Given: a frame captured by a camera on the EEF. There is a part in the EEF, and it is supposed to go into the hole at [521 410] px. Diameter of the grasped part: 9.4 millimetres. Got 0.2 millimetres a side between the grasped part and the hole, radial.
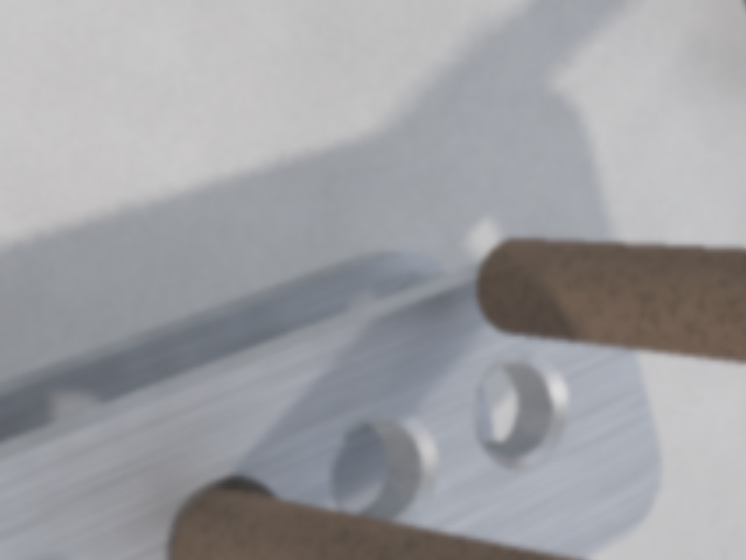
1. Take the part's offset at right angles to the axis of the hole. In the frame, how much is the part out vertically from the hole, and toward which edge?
12.1 mm, toward the top edge

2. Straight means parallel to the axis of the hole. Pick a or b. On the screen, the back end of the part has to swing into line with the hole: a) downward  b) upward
b

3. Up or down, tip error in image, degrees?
Up 3°

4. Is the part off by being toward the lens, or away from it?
Toward the lens, 6.5 mm.

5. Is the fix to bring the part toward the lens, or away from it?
Away from the lens, 6.5 mm.

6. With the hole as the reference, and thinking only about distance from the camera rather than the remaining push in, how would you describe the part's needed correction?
Further from the camera
